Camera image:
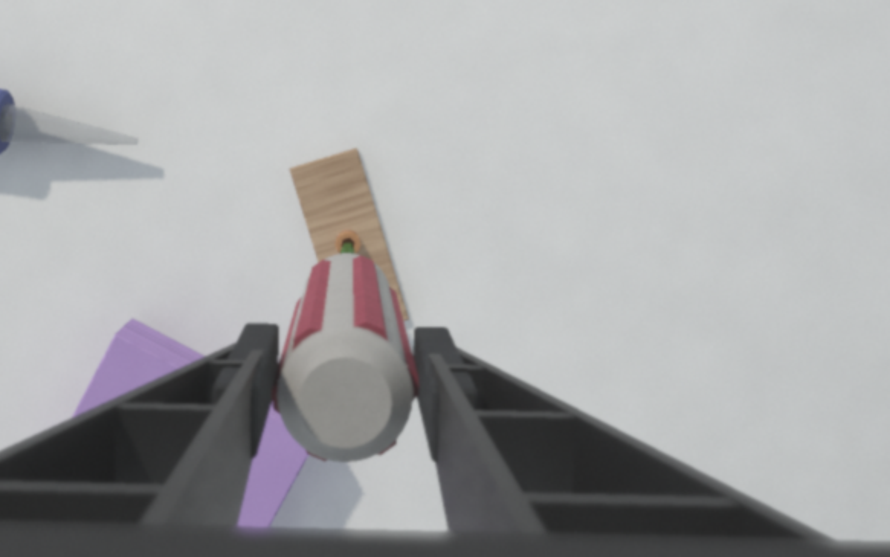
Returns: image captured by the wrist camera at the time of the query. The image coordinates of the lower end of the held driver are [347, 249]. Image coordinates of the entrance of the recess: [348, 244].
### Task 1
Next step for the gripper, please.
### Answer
Turn the held driver 18° counterclockwise, as seen from its back end. Then guide it straight in.
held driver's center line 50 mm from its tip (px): [347, 278]
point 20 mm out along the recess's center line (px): [347, 254]
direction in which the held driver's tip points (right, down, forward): [0.01, -0.10, 1.00]
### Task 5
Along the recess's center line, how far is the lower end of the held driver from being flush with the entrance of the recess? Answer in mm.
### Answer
Hard to tell when looking along the axis: roughly 4 to 34 mm. A look from the side would settle it.
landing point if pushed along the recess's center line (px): [347, 244]
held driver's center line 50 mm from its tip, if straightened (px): [347, 278]
